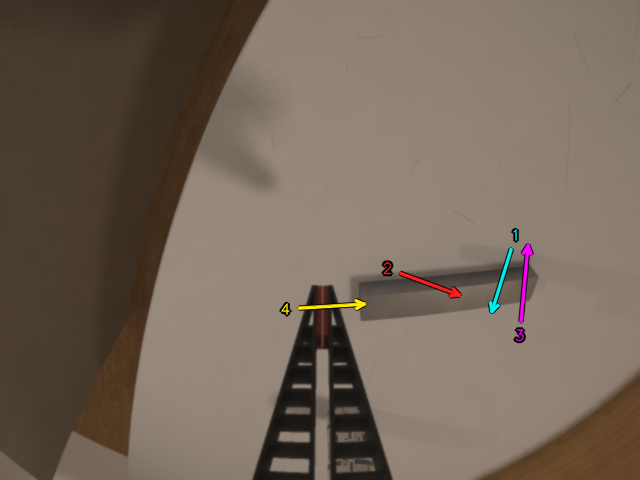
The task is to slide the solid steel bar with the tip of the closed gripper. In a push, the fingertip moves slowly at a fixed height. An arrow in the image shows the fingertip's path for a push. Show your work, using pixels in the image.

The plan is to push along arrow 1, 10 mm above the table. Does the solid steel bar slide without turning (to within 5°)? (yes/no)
Center of mass: (453, 293)
Path: (511, 249) to (491, 311)
Looking along the push, its line passes 44 mm left of the center of mass.
Pushing on the left turns it clockwise.
Answer: no
